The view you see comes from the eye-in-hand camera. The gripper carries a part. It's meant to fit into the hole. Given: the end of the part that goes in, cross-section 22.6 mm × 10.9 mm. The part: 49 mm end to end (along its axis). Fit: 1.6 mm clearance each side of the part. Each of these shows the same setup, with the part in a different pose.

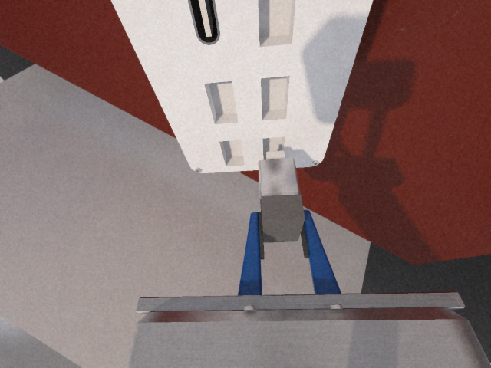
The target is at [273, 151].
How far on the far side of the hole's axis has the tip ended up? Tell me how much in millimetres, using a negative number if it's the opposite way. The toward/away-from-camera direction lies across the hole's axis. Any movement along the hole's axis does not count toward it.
0.0

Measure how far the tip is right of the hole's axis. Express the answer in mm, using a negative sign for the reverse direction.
0.0

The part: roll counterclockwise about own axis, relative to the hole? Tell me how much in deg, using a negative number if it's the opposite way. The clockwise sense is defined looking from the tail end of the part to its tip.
0.0

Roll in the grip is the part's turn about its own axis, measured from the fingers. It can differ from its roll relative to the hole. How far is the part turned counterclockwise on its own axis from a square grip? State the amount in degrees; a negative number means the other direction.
0.0
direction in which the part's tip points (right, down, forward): [-0.01, -0.82, 0.57]
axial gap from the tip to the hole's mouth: 9.7 mm

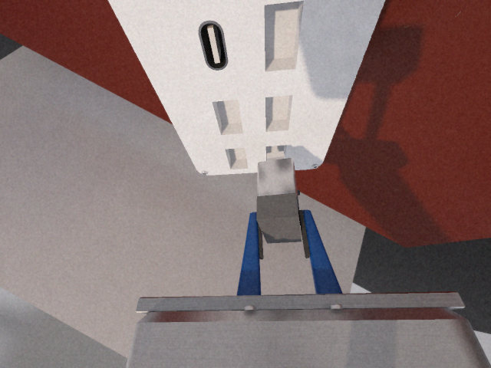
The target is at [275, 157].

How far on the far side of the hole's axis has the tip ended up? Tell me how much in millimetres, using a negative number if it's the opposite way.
-9.0

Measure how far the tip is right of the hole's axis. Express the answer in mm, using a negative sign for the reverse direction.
+0.6

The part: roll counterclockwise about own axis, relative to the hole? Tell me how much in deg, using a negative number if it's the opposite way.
+9.0

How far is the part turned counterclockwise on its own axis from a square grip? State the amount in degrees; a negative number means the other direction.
+8.9
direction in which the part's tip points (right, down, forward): [0.05, -0.81, 0.59]
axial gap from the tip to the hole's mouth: 11.9 mm

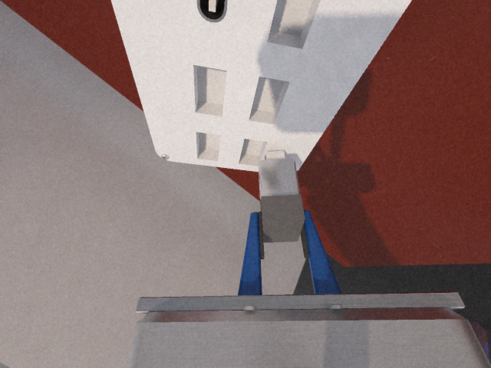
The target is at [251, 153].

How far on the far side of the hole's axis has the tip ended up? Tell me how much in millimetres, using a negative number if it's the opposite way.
+6.7

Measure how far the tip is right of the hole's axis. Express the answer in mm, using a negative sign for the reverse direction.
+14.7

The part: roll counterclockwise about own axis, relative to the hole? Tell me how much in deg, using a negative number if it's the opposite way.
+14.7

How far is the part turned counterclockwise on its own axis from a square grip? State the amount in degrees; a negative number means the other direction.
0.0
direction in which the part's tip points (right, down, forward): [-0.01, -0.82, 0.57]
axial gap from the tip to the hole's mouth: 2.4 mm

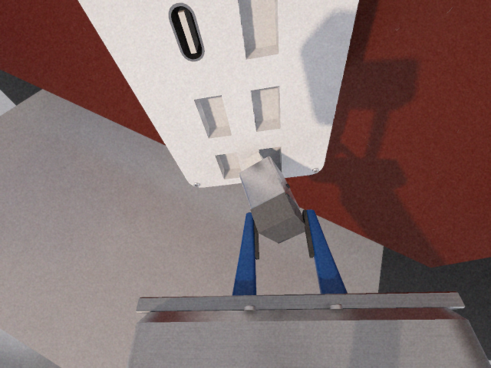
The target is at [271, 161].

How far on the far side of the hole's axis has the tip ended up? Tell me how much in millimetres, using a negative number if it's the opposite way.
-2.9

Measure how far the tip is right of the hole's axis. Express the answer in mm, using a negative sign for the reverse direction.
-9.0

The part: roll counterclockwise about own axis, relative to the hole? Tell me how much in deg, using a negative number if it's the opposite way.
+19.3

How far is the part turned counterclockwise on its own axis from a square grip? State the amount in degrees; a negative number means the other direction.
+22.1
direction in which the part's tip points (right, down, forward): [-0.29, -0.80, 0.54]
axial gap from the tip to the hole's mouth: 2.9 mm

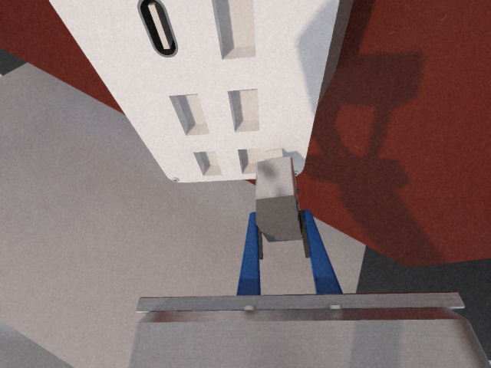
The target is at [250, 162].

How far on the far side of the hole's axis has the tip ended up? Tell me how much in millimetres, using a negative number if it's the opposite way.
-0.8

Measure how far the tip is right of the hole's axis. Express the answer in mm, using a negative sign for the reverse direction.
+16.8

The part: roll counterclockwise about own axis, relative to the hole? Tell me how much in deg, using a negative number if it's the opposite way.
+11.1

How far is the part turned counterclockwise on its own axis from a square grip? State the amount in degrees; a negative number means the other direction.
+11.1
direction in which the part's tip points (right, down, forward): [0.02, -0.85, 0.52]
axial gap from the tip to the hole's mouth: 0.7 mm

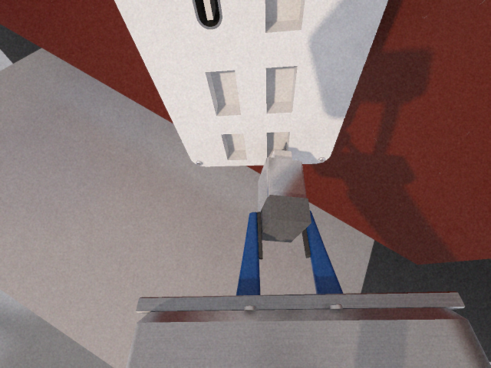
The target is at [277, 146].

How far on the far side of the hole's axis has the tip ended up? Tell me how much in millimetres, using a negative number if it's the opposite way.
+5.3

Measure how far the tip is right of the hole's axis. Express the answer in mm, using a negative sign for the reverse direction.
-0.4

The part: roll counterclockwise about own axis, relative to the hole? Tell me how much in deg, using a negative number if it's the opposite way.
-13.2

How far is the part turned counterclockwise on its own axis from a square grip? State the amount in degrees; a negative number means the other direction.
-13.2
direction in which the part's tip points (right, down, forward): [0.04, -0.84, 0.53]
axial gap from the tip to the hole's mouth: 7.7 mm

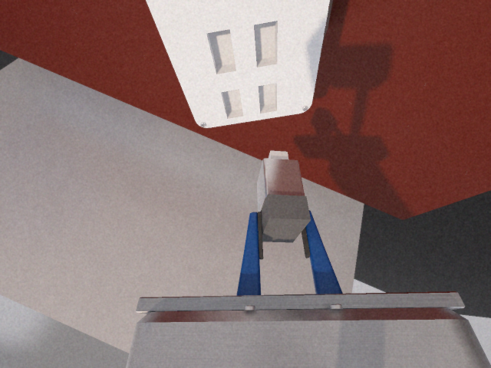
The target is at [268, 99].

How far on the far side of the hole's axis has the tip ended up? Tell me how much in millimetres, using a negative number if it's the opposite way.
+3.1

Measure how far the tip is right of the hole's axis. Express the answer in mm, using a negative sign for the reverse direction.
-5.0

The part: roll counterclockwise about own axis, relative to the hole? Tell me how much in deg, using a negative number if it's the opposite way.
-12.4

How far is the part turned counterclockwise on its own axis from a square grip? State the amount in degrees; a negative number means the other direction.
-10.7
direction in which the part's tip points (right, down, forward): [-0.01, -0.82, 0.57]
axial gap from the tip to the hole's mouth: 59.3 mm
